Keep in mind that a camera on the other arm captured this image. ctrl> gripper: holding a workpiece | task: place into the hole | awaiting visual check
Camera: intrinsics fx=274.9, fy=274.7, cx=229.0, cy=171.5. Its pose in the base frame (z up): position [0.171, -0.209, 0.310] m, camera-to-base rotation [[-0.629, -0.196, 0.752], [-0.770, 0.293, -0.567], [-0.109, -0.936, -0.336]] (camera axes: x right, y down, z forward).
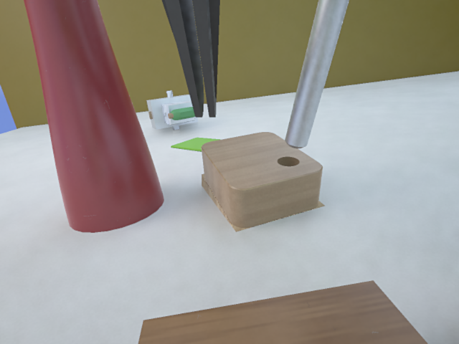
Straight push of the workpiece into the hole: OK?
Not yet. Swing the workpiece's tail end 10° to the left, pivoting on its leading end. Move the workpiece 2.6 mm to the left and 3.1 mm away from the viewer. Then guide it straight in.

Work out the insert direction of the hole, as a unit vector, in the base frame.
[0.15, -0.05, -0.99]

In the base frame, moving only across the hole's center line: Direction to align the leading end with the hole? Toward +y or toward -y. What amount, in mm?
-y, 0.9 mm

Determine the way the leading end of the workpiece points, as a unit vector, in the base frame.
[0.28, 0.07, -0.96]

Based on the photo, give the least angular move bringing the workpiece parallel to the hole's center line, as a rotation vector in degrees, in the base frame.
[-7, 7, -2]

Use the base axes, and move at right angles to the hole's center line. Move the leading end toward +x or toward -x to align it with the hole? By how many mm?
+x, 3.9 mm

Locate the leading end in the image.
(295, 145)

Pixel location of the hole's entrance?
(288, 161)

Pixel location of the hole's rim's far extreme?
(288, 156)

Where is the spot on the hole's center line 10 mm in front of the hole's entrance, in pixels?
(289, 141)

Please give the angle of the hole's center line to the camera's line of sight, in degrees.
64°

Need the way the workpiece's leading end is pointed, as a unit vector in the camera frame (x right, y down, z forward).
[-0.13, 0.86, 0.49]

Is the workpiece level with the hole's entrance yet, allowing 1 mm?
no

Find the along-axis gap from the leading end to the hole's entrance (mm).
9.5 mm

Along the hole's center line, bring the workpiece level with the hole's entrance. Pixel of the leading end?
(293, 164)
